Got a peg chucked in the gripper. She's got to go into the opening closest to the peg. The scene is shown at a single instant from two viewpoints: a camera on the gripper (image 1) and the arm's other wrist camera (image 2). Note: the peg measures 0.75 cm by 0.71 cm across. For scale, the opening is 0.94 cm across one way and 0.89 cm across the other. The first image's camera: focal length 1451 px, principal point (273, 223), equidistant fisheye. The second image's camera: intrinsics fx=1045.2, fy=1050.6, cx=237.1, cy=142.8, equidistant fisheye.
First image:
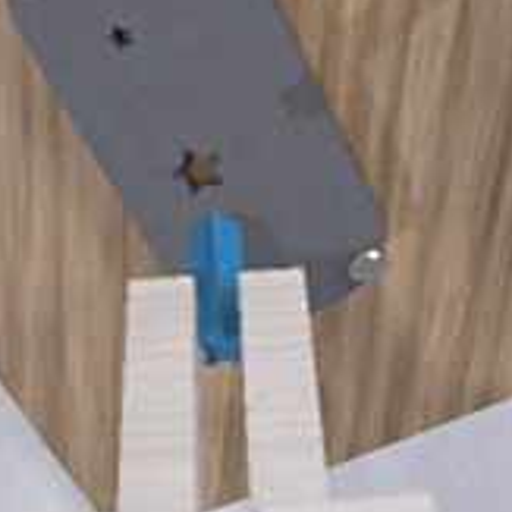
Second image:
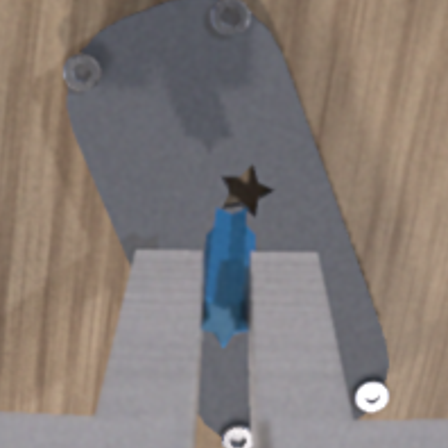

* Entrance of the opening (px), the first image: (197, 172)
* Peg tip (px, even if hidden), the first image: (213, 228)
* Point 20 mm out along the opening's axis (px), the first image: (199, 241)
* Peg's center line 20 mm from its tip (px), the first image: (218, 303)
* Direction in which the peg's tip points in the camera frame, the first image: [-0.07, -0.51, 0.86]
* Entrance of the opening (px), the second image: (245, 191)
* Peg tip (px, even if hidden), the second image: (231, 226)
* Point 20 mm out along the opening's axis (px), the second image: (245, 234)
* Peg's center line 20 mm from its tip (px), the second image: (226, 283)
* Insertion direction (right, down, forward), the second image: [0.00, -0.27, 0.96]
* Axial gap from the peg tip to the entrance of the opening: 16.8 mm
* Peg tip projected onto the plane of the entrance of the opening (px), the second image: (232, 191)
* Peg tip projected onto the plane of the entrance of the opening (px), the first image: (211, 171)
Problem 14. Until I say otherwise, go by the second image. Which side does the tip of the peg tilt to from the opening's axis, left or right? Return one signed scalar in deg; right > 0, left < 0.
+1
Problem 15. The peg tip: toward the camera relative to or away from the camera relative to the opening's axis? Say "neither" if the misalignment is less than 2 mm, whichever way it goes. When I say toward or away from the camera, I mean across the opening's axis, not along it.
neither
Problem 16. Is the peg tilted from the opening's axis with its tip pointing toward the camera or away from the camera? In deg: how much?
2° toward
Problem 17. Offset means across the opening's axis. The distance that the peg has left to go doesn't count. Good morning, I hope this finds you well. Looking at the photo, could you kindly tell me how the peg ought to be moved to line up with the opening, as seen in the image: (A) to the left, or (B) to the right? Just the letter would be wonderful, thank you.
B
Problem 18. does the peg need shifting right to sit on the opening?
yes
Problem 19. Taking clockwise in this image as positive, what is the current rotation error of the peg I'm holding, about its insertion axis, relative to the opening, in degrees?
+22°
